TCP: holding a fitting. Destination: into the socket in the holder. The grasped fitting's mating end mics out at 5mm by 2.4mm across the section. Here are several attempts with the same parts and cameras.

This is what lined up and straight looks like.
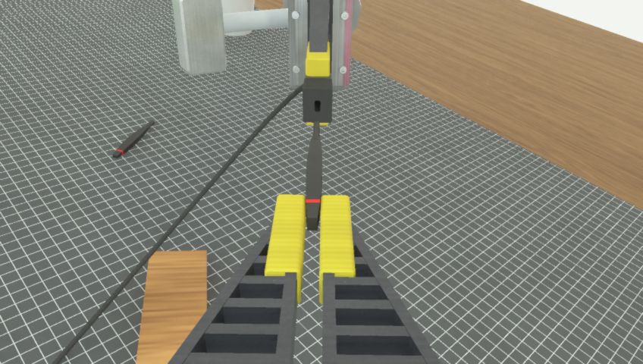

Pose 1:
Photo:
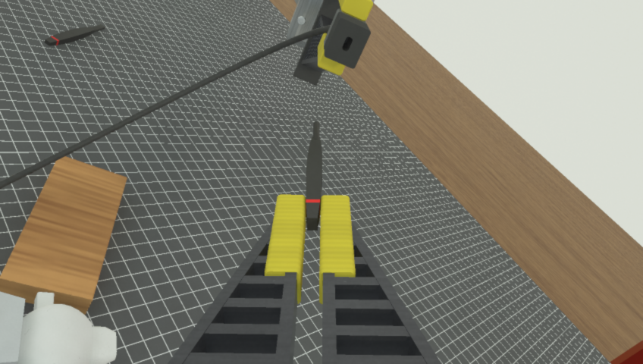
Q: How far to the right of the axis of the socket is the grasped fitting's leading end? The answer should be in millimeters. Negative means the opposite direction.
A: -14.3
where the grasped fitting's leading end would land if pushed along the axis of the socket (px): [316, 122]
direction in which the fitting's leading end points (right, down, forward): [0.01, -0.48, 0.88]
